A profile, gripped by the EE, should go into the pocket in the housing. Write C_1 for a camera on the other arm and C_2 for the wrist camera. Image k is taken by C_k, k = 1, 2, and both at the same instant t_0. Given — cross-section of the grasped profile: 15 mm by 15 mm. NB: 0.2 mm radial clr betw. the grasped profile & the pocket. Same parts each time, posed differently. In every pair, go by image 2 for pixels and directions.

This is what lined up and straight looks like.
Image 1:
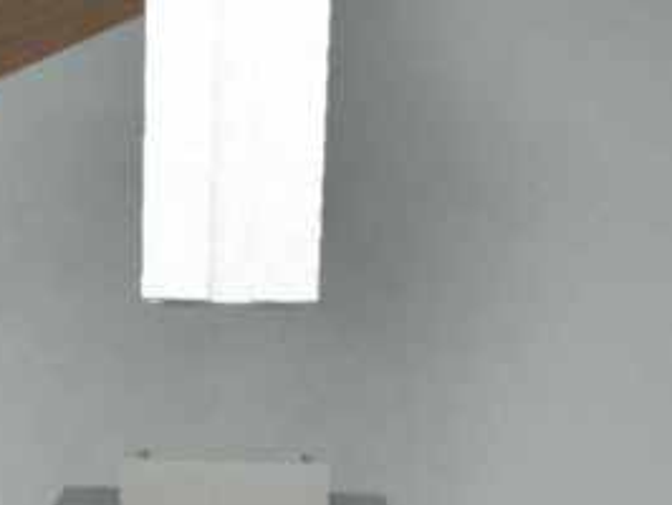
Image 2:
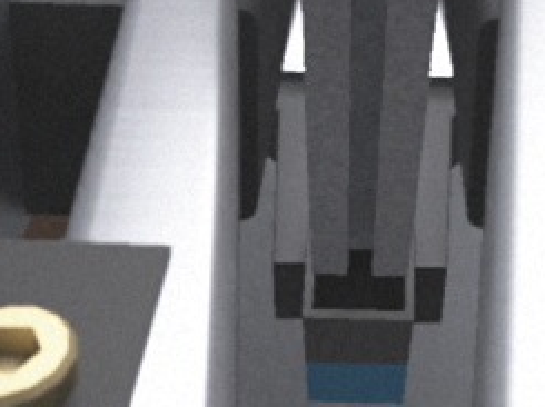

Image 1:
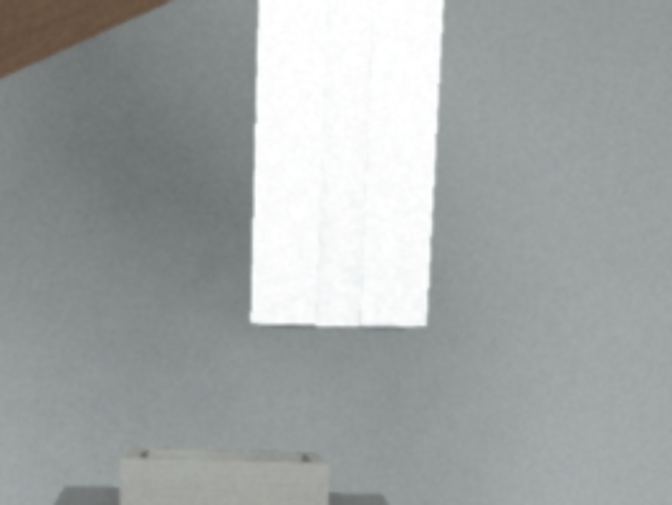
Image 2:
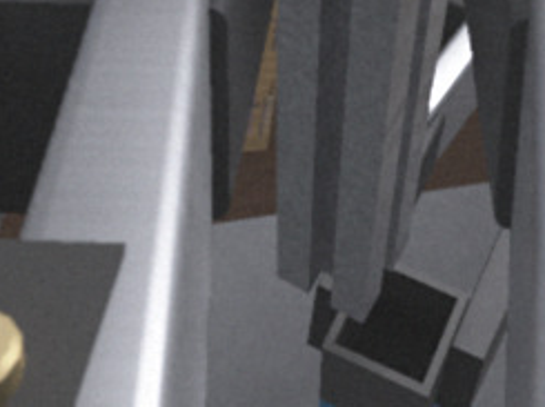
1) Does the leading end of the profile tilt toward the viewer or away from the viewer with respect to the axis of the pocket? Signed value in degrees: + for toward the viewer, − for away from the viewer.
+0.3
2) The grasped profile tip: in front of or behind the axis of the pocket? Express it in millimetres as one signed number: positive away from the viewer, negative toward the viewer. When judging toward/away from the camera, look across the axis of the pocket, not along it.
+3.2
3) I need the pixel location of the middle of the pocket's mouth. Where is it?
x=397, y=320
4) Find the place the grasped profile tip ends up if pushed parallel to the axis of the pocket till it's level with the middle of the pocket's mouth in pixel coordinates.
x=341, y=294
